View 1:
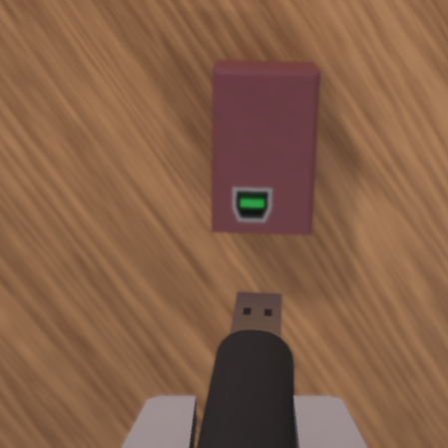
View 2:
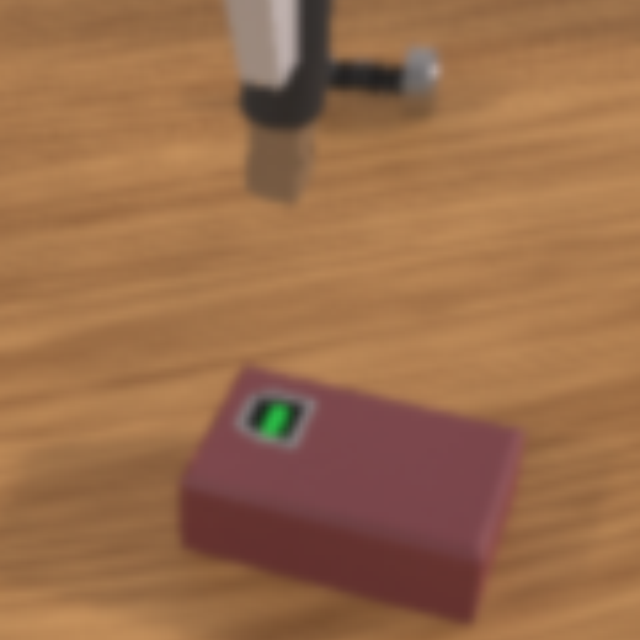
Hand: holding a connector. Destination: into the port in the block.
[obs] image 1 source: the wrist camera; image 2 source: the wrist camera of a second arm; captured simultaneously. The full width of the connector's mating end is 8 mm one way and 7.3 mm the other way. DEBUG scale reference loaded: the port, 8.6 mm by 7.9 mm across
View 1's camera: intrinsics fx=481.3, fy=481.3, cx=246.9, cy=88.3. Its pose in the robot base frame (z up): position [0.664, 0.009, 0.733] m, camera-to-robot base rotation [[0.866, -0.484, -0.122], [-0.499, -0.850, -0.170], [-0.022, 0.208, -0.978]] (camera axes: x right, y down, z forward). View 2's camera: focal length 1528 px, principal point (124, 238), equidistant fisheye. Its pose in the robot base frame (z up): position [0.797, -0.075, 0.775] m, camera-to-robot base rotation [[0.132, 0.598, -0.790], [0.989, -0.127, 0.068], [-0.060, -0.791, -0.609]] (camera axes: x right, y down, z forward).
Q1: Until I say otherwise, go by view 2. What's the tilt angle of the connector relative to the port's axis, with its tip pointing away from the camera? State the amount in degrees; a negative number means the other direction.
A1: -3.0
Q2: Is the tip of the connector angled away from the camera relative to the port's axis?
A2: No
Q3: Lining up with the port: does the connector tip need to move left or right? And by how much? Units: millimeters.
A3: 0.3 mm left
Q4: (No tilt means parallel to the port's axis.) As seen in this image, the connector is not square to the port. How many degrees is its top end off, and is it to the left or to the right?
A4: 2.8 degrees, to the right
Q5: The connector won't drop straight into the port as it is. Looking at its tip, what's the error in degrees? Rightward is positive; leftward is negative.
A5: -2.8°
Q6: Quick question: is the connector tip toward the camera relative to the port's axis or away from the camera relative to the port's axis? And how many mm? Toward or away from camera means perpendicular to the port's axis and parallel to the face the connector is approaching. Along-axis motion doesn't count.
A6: 2.1 mm toward
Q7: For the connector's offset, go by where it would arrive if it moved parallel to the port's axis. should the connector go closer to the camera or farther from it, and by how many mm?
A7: farther from the camera, 2.1 mm
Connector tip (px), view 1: (259, 310)
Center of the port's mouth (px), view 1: (251, 204)
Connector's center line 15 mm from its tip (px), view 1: (253, 373)
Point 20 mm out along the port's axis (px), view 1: (250, 243)
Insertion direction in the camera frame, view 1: [0.02, -0.21, 0.98]
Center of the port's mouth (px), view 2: (274, 417)
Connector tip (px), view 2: (277, 186)
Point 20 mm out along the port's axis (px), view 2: (275, 317)
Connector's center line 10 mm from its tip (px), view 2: (281, 121)
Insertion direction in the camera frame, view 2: [0.06, 0.79, 0.61]
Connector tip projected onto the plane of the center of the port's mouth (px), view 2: (276, 426)
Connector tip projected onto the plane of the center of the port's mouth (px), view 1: (259, 201)
